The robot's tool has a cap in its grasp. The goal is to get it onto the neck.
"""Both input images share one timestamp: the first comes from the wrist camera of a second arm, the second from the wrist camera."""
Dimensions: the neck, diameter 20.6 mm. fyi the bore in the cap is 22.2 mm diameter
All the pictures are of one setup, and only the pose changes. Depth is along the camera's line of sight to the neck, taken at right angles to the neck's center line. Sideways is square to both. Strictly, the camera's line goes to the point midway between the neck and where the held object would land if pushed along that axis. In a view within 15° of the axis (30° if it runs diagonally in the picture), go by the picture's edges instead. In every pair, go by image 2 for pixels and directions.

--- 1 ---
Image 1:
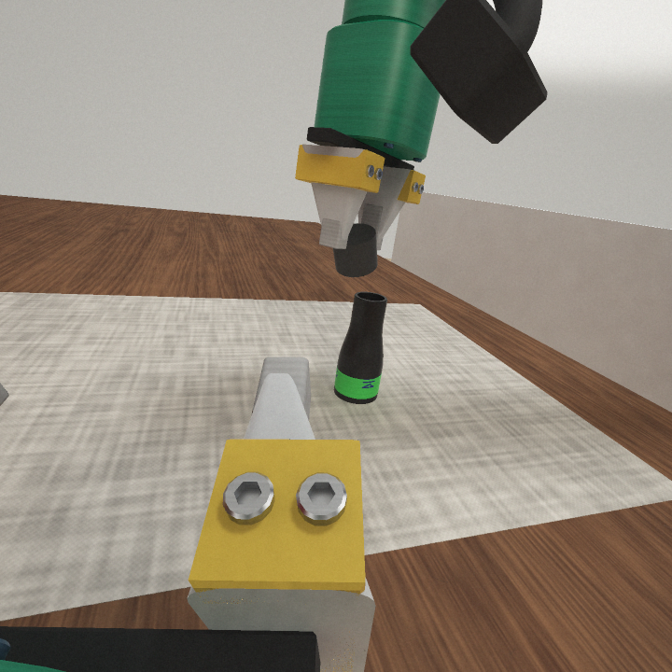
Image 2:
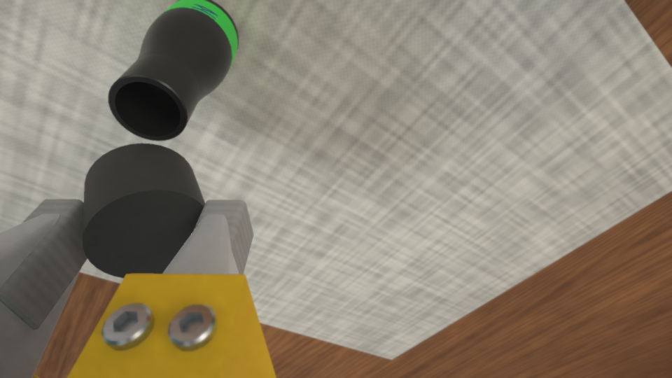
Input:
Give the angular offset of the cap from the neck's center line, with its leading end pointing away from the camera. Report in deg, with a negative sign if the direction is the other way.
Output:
17.5

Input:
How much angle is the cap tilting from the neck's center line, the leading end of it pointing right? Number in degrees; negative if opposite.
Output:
-17.3

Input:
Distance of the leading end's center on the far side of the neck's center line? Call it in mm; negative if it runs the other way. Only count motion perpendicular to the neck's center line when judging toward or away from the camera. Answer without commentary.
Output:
11.0
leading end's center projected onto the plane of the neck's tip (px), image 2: [162, 152]
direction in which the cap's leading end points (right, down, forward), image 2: [-0.48, -0.55, 0.69]

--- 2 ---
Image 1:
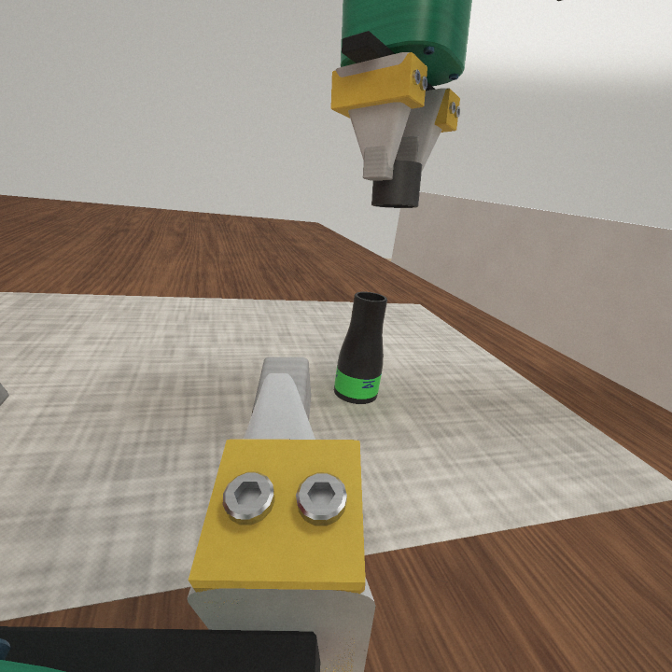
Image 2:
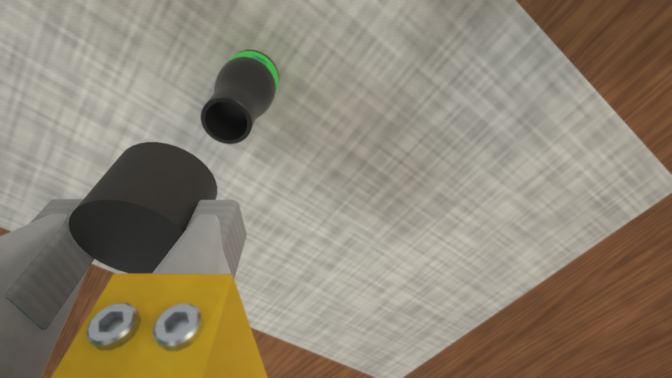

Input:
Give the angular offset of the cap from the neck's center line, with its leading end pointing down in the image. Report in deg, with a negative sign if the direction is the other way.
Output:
-8.1

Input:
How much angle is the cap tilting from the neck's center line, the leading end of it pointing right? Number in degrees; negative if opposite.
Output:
3.5

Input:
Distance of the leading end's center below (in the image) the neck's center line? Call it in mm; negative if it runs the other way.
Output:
-4.1
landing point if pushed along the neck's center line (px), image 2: [217, 112]
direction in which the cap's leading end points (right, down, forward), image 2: [0.02, -0.64, 0.76]

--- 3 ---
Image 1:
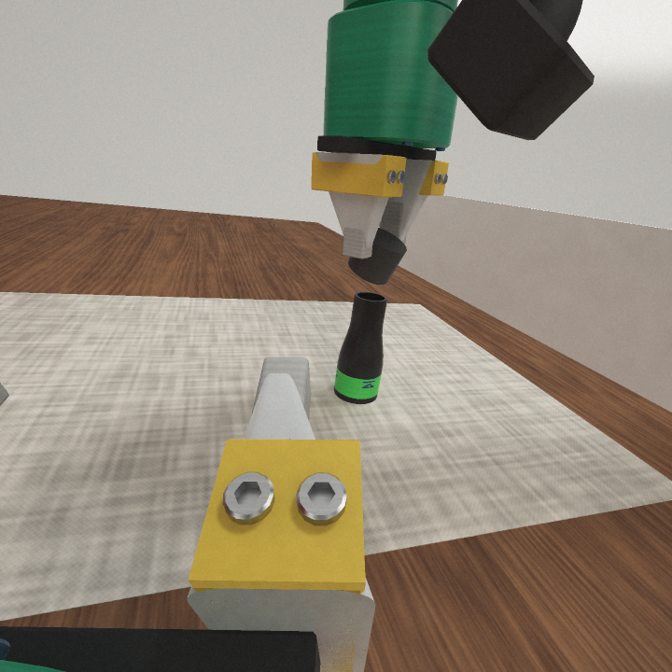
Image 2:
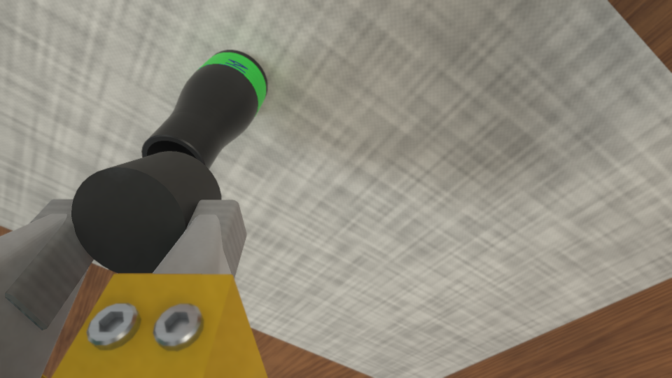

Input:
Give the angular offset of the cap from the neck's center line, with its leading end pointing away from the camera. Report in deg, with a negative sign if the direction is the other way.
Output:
18.5

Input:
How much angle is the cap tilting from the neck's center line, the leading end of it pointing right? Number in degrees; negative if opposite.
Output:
14.5

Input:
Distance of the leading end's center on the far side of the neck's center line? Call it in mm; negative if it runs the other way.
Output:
-6.2
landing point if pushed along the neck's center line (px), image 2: [199, 162]
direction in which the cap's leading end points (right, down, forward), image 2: [0.05, -0.26, 0.97]

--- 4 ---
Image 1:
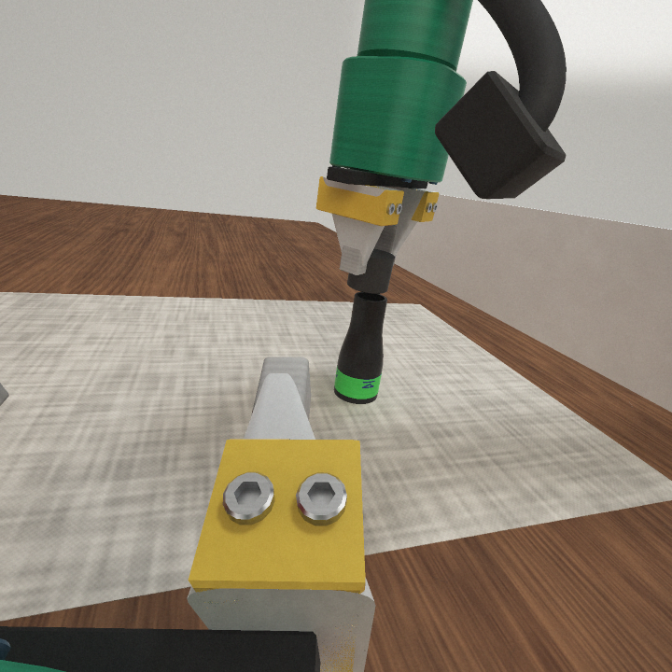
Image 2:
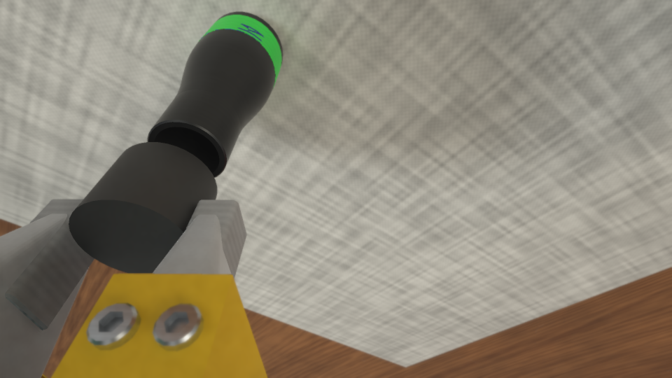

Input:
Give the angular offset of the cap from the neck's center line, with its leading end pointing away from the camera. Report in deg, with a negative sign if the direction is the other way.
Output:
3.2

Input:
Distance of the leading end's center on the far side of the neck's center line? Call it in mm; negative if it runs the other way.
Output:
9.2
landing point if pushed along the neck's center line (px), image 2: [174, 173]
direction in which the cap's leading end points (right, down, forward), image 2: [0.02, -0.64, 0.76]
